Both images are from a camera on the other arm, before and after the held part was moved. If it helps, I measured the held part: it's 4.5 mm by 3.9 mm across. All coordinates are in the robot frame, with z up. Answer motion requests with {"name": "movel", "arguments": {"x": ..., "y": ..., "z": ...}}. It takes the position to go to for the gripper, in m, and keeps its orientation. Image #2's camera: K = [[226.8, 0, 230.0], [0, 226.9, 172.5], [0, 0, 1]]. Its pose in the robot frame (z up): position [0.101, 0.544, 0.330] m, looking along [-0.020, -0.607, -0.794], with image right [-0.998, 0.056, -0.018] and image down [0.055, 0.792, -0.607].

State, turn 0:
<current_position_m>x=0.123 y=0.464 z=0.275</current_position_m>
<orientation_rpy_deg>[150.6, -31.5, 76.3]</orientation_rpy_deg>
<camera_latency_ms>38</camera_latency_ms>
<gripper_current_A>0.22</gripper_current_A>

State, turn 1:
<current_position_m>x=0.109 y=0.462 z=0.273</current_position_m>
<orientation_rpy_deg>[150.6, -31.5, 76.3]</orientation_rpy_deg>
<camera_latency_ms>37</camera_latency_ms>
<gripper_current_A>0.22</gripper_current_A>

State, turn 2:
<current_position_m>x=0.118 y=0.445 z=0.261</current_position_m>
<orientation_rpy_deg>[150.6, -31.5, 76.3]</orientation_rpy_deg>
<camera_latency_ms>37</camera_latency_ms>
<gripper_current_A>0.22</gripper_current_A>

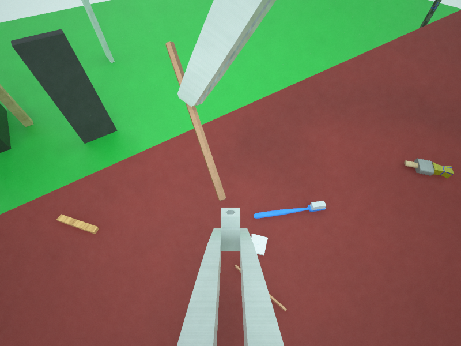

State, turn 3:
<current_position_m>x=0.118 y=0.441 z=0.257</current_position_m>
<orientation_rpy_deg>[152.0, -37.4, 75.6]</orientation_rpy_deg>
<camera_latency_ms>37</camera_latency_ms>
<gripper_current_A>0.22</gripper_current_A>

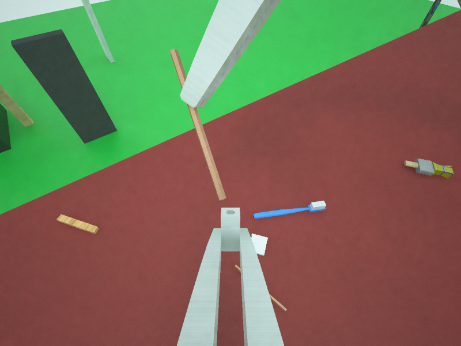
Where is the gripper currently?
x=0.118 y=0.441 z=0.257
